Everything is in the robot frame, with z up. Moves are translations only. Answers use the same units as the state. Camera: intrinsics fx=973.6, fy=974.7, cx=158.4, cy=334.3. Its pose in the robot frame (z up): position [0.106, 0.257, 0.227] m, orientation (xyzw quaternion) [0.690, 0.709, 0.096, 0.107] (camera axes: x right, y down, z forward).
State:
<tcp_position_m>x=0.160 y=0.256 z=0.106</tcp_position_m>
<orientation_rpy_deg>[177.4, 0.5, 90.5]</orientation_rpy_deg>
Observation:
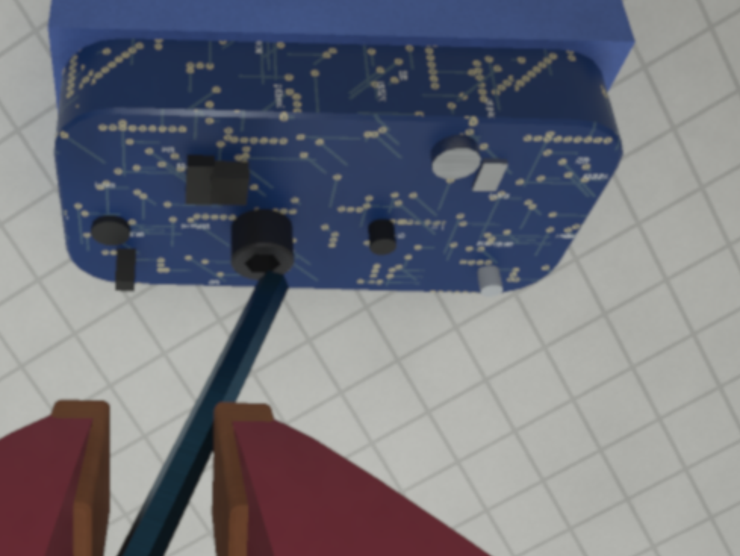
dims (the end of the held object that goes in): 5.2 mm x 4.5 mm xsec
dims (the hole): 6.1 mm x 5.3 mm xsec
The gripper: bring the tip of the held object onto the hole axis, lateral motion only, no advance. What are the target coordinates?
x=0.159 y=0.254 z=0.107
